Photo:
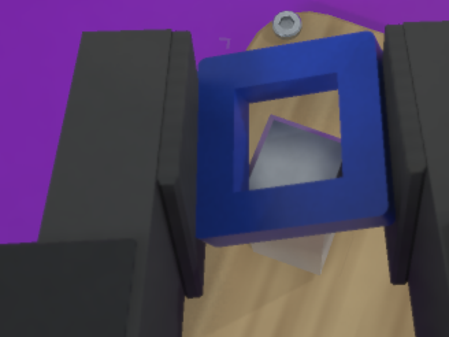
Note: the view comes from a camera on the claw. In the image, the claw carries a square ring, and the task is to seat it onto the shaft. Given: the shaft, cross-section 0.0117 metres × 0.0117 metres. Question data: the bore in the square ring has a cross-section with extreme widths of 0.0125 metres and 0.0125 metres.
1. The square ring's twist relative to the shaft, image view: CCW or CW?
CCW

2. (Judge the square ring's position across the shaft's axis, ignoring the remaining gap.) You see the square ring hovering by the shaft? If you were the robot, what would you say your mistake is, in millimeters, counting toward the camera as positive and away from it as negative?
-1 mm

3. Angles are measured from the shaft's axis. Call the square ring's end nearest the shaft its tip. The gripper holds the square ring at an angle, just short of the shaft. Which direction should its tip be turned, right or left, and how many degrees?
Left, 17.0 degrees

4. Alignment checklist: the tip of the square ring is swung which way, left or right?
right

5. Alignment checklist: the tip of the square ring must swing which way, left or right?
left

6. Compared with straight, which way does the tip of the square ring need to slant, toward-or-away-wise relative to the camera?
Away from the camera
